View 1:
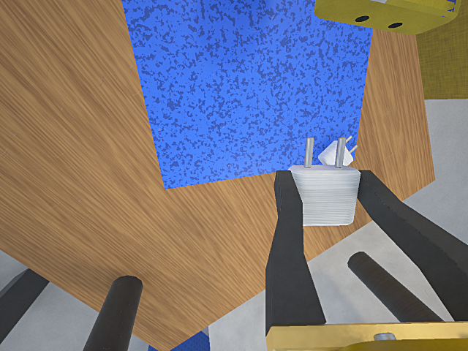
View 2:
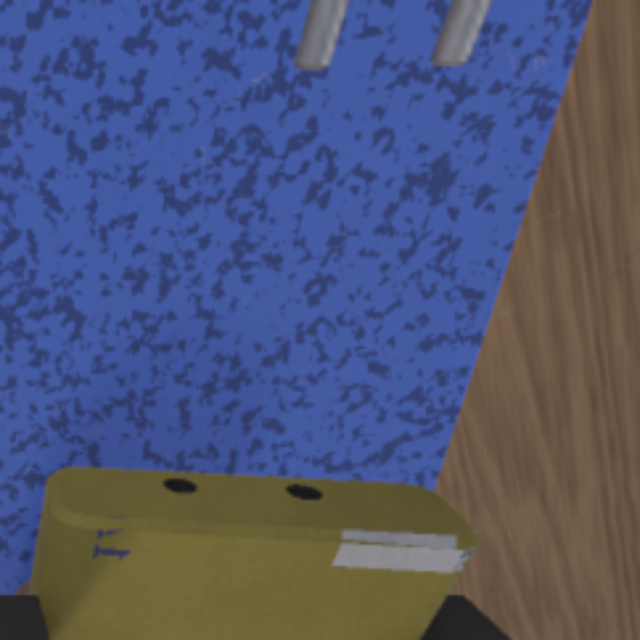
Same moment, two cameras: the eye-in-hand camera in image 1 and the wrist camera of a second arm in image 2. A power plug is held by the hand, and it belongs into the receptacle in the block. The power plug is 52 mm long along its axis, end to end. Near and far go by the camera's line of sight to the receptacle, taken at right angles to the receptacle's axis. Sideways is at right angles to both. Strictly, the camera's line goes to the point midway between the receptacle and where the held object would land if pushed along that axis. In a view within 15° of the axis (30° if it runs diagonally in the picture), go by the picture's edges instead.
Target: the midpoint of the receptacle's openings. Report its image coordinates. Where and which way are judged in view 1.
(379, 22)
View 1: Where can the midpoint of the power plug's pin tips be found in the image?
(326, 137)
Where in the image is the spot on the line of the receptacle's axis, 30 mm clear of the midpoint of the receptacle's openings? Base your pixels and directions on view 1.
(366, 93)
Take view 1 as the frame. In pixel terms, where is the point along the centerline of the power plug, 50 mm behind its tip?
(317, 215)
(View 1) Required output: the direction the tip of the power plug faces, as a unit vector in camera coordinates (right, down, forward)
[0.00, -0.97, -0.24]
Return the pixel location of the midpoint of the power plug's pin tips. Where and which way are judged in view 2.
(378, 67)
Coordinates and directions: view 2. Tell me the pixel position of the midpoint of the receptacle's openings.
(241, 489)
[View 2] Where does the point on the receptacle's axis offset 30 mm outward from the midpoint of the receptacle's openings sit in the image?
(315, 282)
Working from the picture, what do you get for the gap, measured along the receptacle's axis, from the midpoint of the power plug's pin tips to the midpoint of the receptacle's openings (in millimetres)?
52.1 mm
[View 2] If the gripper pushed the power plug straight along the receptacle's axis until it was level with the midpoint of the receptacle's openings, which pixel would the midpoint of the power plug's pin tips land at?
(247, 446)
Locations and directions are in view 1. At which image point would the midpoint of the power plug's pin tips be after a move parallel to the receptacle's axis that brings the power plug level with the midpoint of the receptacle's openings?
(340, 36)
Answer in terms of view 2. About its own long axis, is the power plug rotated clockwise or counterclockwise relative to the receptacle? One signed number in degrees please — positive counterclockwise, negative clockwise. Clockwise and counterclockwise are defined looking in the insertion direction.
13.1
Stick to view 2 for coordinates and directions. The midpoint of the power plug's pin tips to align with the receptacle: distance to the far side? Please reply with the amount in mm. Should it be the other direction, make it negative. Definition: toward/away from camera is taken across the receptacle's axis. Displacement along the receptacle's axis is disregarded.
-17.8
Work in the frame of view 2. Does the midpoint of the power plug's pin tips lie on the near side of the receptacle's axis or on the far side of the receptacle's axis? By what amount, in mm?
Far side, 17.8 mm
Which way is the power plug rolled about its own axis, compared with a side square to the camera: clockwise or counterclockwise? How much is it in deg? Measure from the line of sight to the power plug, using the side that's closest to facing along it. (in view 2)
Counterclockwise, 35.9°
